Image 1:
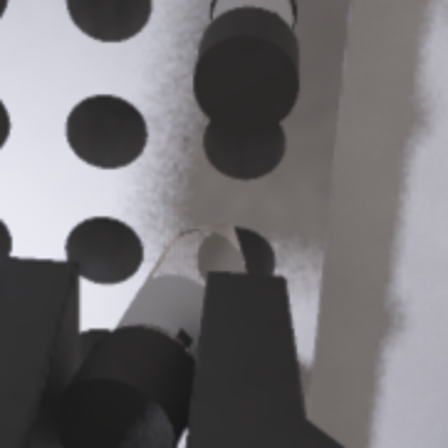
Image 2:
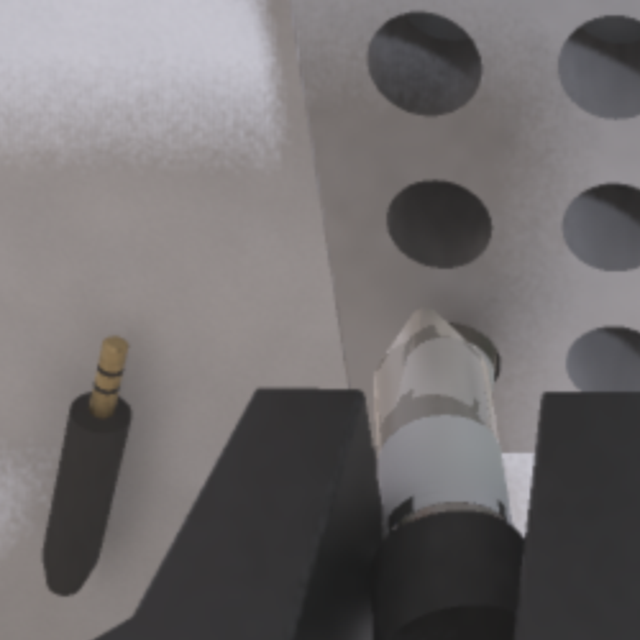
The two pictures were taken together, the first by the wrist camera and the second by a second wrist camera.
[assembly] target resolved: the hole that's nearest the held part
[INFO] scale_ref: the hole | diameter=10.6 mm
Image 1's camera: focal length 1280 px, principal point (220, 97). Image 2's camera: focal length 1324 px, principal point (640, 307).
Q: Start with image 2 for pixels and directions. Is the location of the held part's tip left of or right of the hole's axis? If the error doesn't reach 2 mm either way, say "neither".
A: neither
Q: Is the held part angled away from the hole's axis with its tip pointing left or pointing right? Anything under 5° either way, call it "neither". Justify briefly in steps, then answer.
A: Tip at (424, 318)
30 mm back along its center line: (452, 575)
If it were straight, that would be at (362, 577)
The difference has a component of 86.5 px right
At about 14.34 px/mm, that's 86.5 / 14.34 = 6.0 mm
Its tail end leans asin(6.0 / 30) = 12° that way, so its tip points left
=> Left
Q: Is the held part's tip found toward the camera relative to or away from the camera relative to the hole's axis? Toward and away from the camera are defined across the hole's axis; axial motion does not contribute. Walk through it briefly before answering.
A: Image 2: tip at (424, 318), hole at (439, 225)
Image 1: tip at (224, 230), hole at (244, 143)
Let g be the gap along the axis, d the offset away from image 2's camera, and s the offset to the right in image 2
s ≈ 0.7 mm
In image 2 it looks 8.3 mm out along the axis: 0.56 g + 0.83 d = 8.3
In image 1 it looks 10.1 mm out along the axis: 0.45 g - 0.86 d - 0.22 s = 10.1
Solving: g = 18.3 mm, d = -2.3 mm
=> Toward
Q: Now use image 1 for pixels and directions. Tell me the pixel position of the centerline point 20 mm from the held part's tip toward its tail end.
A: (172, 324)
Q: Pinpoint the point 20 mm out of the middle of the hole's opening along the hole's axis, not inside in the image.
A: (236, 223)
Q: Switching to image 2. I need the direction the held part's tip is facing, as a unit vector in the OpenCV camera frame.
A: [-0.19, -0.60, 0.78]
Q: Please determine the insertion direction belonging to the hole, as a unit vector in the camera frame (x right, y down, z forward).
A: [0.01, -0.60, 0.80]
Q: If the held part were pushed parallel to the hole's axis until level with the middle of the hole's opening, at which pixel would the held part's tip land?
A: (451, 208)
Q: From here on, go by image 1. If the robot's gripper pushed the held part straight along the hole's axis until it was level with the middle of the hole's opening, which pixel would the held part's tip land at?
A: (232, 156)
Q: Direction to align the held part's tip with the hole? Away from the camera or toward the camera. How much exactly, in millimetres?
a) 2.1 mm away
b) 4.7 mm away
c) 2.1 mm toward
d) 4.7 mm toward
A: c
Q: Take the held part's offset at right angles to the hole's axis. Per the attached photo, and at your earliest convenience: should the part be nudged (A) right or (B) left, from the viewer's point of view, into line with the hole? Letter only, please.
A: A
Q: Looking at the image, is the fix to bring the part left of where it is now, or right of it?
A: The fix is to bring it right.
